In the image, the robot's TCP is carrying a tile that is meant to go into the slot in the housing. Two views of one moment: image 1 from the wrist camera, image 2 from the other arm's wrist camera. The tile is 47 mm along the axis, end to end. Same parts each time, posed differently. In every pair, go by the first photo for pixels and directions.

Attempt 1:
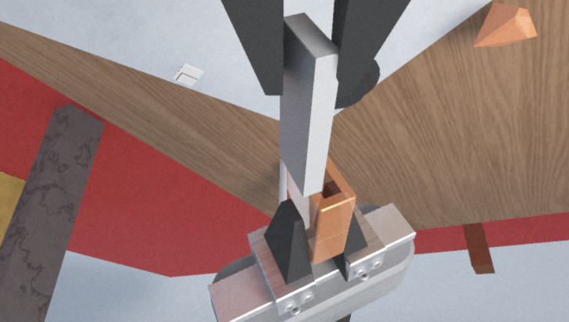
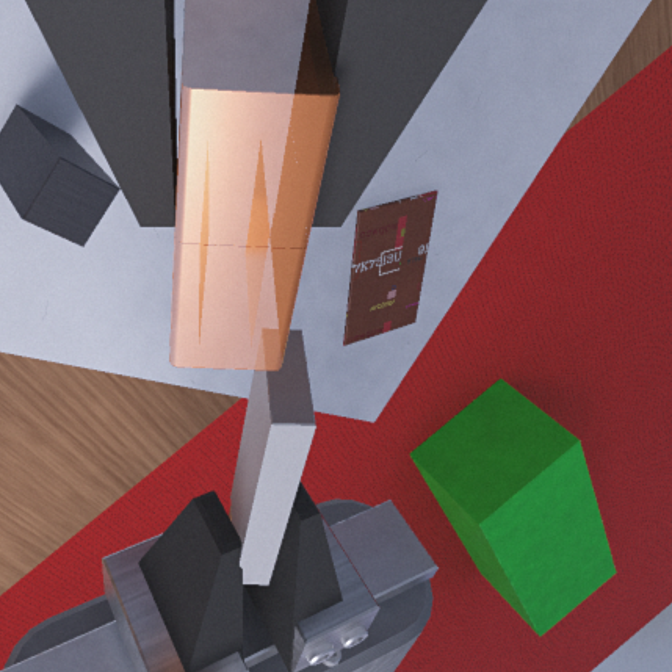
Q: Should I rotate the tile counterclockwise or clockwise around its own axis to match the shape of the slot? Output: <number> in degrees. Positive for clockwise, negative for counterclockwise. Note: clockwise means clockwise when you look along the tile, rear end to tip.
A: -1
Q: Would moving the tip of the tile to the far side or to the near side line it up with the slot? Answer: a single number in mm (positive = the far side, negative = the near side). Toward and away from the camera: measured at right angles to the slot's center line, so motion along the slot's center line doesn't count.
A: 8

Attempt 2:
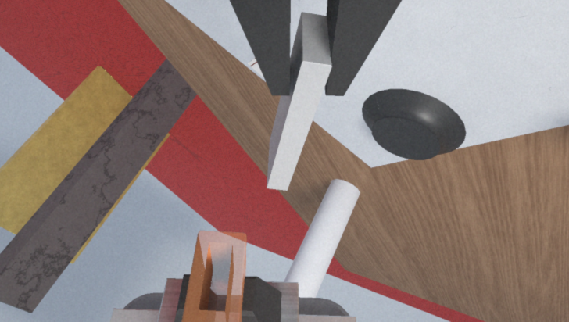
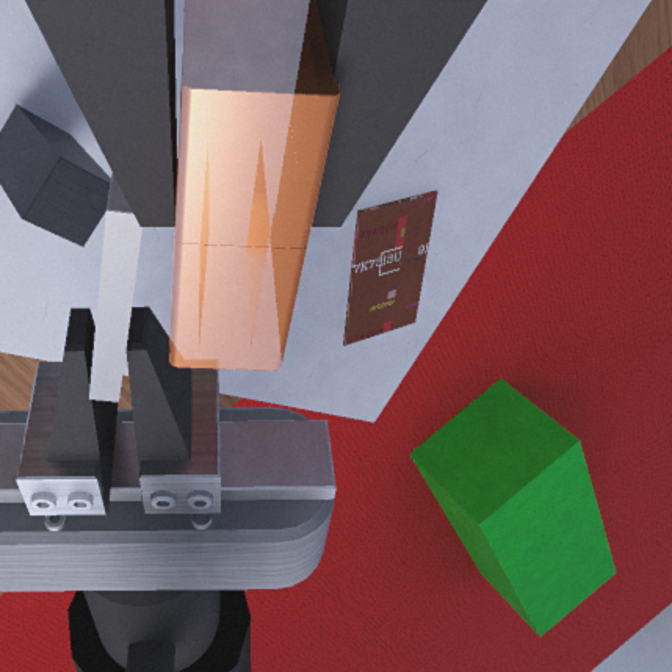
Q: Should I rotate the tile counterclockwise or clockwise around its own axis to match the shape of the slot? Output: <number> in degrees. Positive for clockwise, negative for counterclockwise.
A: 0
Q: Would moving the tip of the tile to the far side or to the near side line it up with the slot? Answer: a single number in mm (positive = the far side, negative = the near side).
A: -31

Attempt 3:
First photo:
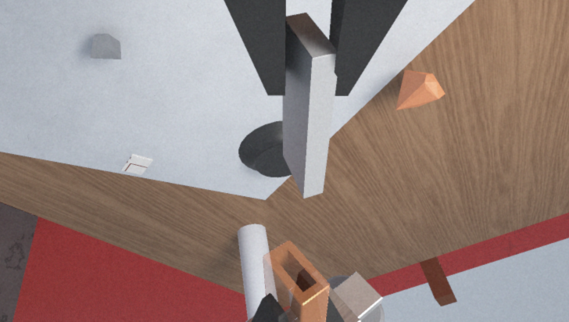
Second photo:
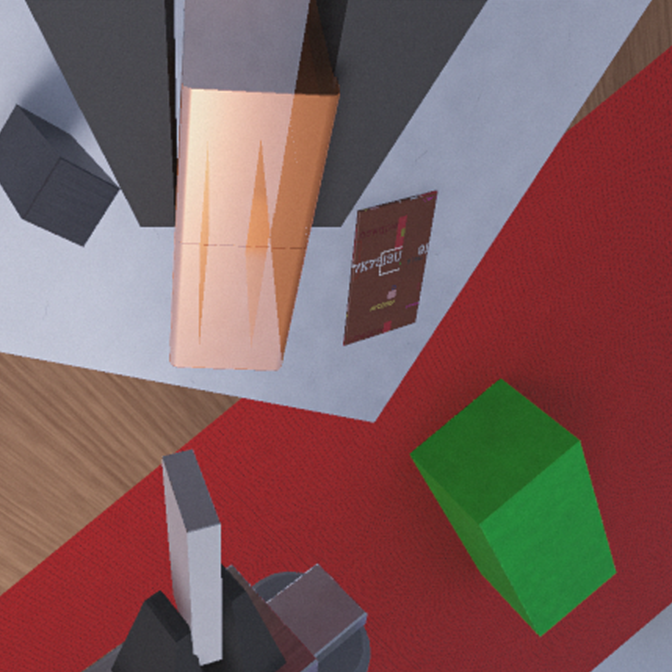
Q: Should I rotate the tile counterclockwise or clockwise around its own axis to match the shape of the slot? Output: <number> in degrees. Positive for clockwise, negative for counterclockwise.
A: -17
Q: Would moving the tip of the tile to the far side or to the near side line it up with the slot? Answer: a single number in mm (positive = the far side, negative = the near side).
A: -1

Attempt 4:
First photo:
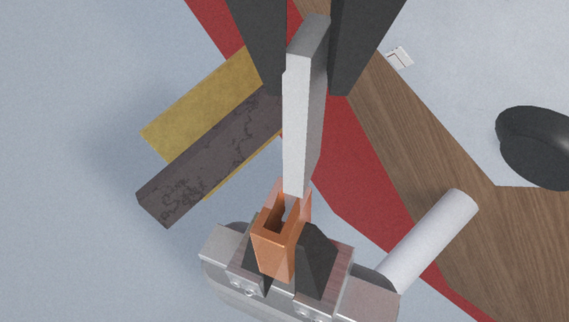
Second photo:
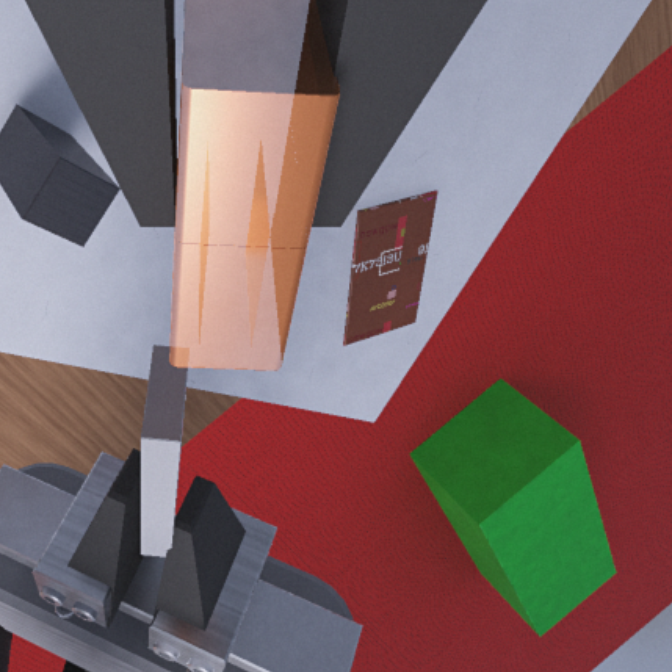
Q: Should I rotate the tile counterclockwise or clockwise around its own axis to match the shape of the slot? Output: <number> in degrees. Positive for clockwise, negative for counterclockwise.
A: 4
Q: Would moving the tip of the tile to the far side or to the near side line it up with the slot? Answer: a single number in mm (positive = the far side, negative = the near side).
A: 1
